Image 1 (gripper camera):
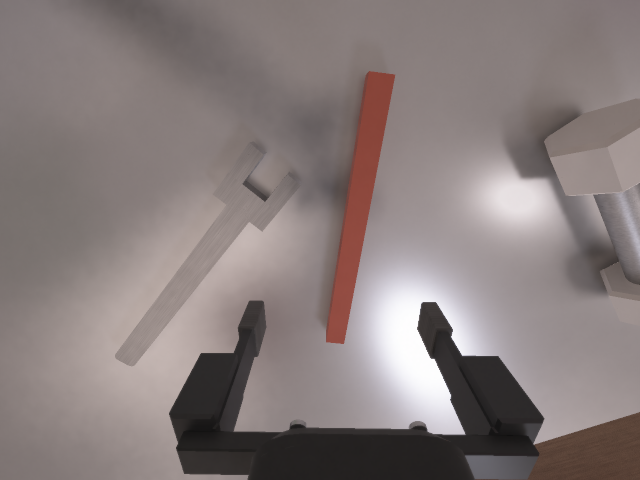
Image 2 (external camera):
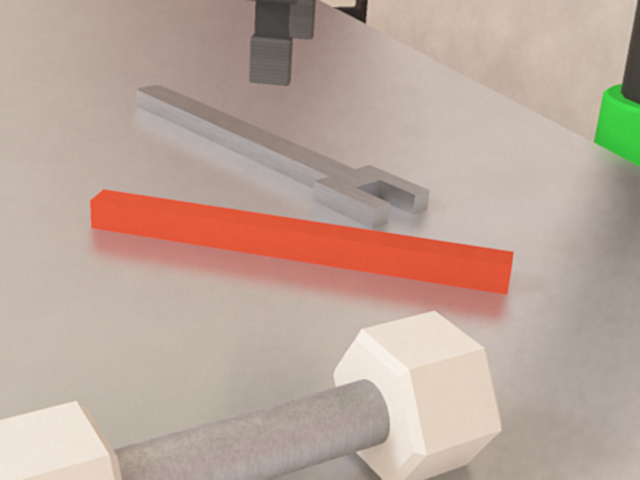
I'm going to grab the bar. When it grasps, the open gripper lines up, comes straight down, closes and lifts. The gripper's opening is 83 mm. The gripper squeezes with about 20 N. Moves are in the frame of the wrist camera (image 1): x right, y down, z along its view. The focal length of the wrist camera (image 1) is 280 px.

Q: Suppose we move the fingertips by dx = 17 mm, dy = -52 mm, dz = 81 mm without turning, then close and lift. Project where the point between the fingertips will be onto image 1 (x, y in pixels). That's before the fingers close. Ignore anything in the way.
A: (354, 226)

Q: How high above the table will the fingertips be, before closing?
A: 7 mm

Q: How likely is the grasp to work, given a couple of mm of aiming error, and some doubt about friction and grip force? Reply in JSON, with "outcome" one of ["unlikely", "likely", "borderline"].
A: {"outcome": "likely"}
